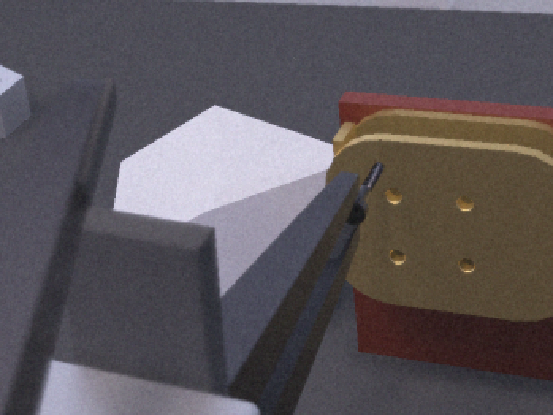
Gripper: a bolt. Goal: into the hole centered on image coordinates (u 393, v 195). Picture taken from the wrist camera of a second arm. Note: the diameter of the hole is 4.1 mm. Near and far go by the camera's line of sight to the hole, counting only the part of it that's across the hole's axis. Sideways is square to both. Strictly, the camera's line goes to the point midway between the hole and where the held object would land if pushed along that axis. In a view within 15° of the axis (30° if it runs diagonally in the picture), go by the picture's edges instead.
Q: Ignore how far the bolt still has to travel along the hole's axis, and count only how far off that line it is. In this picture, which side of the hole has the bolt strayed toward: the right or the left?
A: It has strayed toward the left.
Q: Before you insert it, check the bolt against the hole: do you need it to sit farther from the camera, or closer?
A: Farther
